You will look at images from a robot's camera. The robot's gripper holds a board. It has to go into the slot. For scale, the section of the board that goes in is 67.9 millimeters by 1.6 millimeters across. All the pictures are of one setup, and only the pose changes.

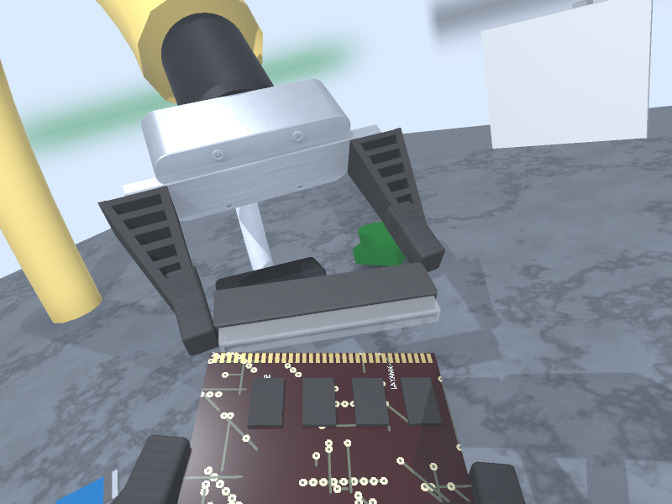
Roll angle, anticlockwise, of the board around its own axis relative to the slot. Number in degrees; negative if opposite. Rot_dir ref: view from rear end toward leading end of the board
-4.0
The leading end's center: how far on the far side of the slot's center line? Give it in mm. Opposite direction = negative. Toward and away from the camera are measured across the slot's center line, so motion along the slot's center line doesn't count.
-2.1
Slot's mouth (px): (334, 333)

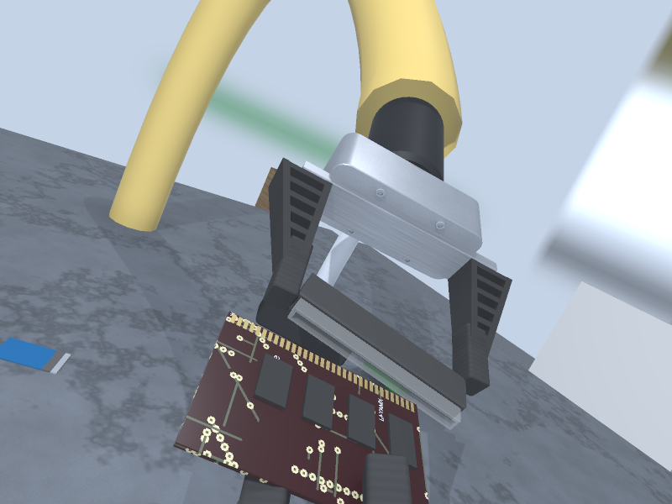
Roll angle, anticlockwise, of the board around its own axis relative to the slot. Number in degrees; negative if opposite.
-0.8
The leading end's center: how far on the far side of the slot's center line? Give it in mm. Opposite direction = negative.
-13.0
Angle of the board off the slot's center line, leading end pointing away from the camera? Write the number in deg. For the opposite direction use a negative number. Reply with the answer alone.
-4.4
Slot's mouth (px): (373, 370)

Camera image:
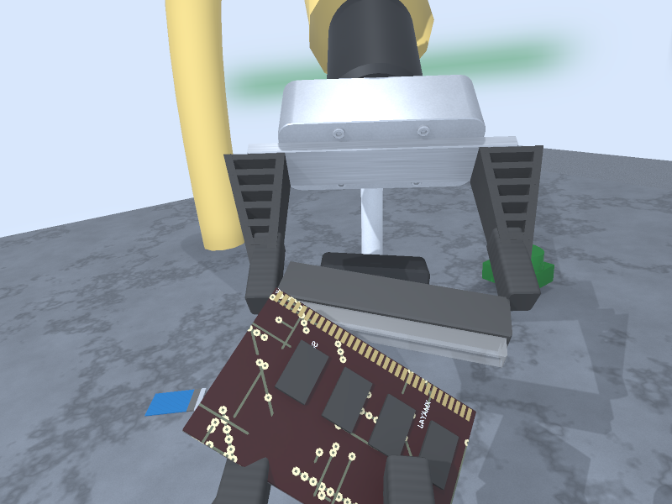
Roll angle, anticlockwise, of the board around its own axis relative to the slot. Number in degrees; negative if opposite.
-24.1
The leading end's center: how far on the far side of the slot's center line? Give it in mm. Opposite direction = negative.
-5.4
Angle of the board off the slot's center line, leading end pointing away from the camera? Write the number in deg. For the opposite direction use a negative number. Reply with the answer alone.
-11.2
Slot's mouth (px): (384, 339)

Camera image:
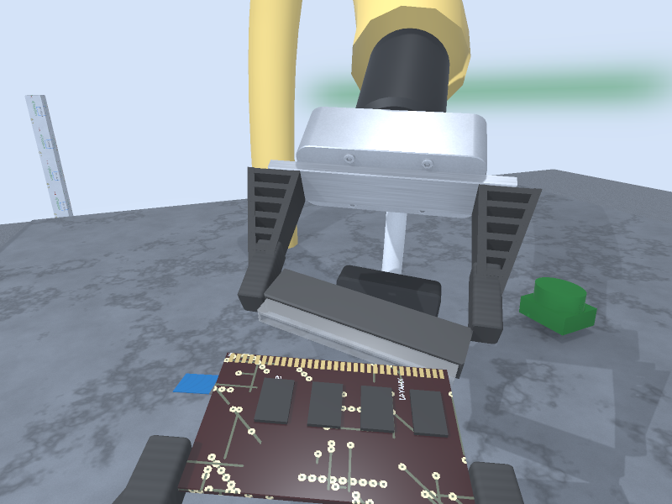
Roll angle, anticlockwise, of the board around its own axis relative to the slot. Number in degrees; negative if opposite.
0.0
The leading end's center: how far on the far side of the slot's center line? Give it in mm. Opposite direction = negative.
-8.9
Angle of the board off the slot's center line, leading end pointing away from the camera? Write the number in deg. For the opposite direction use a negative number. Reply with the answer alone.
13.3
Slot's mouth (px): (348, 349)

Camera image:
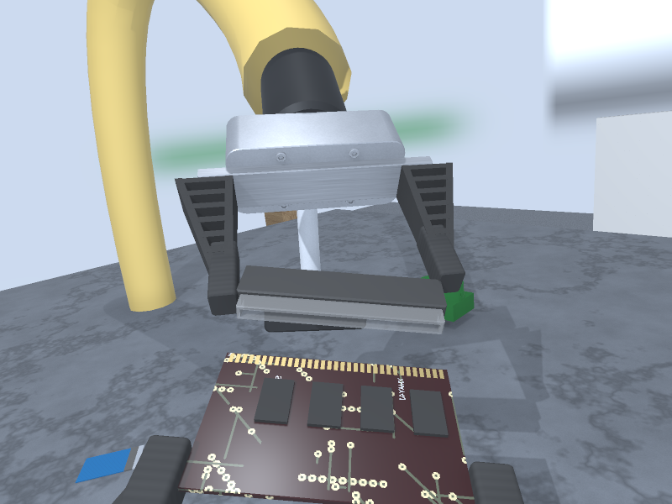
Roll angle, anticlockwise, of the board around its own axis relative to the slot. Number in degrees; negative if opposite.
0.0
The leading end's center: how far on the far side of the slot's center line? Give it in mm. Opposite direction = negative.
0.0
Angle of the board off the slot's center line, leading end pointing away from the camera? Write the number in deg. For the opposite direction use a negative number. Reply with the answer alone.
0.0
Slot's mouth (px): (339, 320)

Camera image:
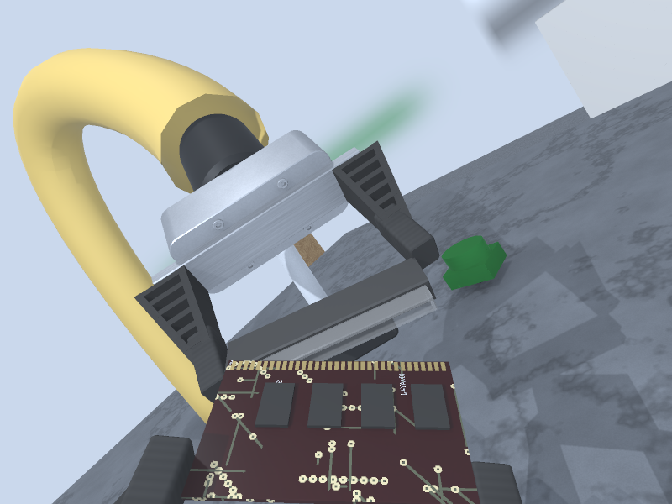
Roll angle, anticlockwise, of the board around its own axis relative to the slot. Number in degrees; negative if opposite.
-21.7
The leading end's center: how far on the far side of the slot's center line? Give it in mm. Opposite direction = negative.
-0.2
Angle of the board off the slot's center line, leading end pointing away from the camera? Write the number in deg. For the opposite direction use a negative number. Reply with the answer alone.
-3.0
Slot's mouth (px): (332, 349)

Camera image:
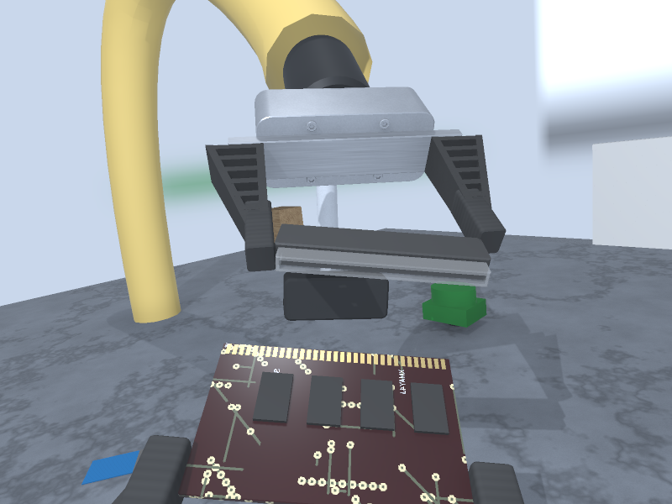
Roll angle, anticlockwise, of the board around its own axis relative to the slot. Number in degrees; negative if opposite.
0.0
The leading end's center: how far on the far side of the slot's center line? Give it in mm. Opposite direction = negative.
13.4
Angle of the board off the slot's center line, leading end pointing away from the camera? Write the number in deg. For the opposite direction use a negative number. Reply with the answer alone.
-12.2
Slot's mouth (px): (381, 272)

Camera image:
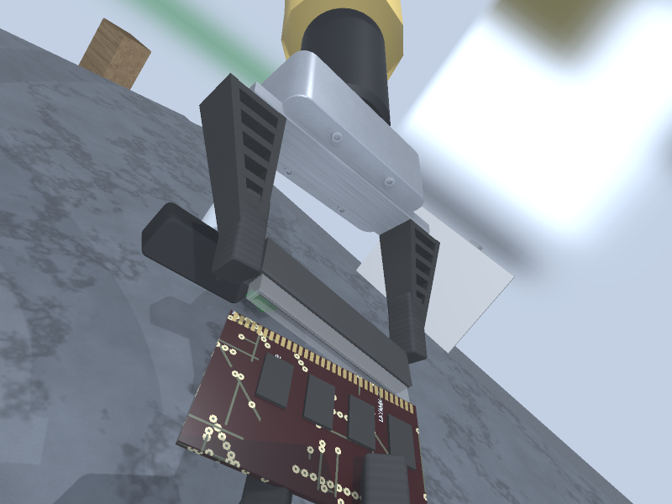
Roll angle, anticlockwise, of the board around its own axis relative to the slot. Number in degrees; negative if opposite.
14.7
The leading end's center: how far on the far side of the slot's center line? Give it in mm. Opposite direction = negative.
-3.4
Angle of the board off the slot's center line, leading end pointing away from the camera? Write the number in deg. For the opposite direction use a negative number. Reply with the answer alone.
4.6
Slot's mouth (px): (336, 356)
